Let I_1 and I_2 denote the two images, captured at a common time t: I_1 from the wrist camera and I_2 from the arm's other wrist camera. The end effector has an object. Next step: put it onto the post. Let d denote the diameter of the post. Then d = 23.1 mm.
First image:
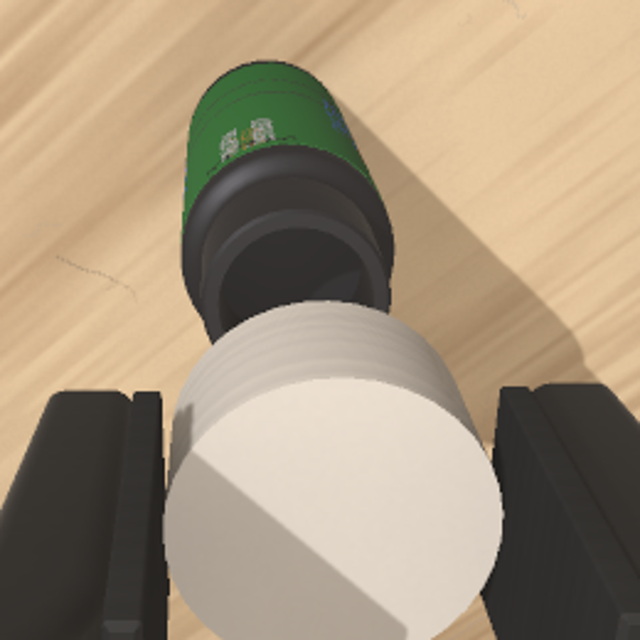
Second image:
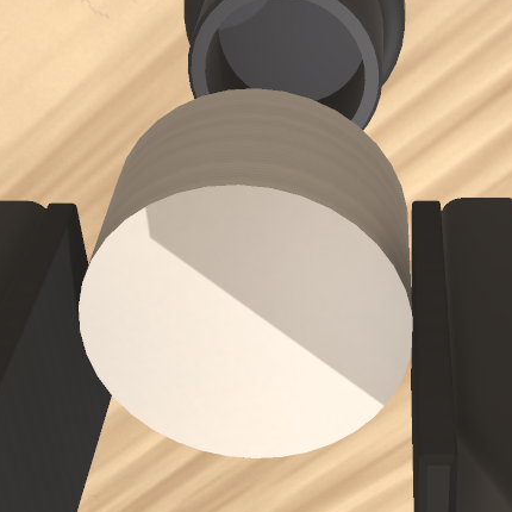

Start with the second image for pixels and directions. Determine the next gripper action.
It's lined up and straight, so guide it straight on.

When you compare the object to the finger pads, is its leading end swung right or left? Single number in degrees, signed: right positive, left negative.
-1

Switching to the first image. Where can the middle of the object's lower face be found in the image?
(317, 439)

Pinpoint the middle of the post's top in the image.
(296, 304)

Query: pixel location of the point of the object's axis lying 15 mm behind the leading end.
(329, 519)

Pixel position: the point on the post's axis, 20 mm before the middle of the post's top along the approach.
(308, 370)

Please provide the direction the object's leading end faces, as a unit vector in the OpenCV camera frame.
[0.01, -0.50, 0.87]

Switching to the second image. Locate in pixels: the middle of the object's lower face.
(262, 226)

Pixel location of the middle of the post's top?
(285, 76)

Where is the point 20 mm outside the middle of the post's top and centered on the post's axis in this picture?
(272, 153)

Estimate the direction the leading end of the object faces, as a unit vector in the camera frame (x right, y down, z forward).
[-0.01, -0.65, 0.76]

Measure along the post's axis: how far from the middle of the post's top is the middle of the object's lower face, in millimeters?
35.7 mm

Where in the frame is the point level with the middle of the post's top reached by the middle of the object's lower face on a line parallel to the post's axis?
(288, 74)

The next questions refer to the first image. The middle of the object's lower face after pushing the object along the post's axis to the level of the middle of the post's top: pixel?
(293, 307)

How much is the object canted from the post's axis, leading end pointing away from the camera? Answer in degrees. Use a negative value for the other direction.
1
